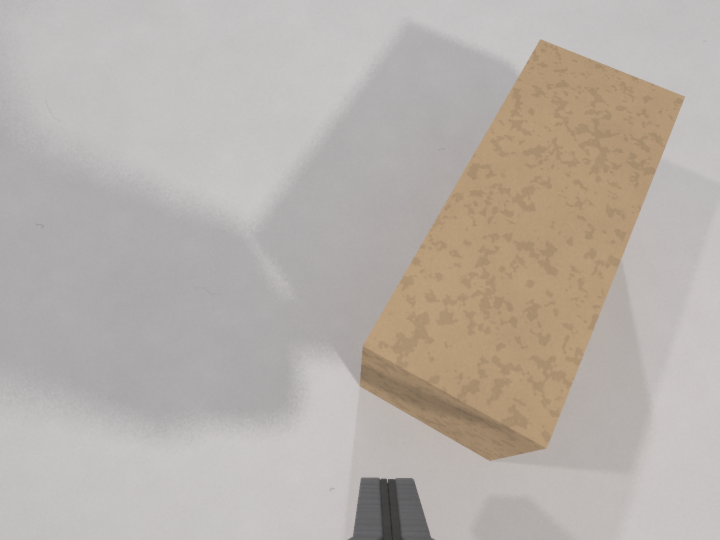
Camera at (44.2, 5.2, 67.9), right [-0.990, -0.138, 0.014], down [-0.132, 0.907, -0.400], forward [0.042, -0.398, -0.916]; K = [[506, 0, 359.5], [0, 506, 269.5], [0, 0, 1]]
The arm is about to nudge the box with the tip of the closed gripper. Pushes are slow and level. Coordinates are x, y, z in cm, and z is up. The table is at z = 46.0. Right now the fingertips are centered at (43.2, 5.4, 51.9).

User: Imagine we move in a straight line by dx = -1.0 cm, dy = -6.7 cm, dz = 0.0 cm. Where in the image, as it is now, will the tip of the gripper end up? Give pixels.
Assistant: (439, 291)

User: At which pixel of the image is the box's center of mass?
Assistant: (515, 247)

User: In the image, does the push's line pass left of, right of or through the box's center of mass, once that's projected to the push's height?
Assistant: Left of it

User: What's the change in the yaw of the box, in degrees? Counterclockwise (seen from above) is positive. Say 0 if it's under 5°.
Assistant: -8
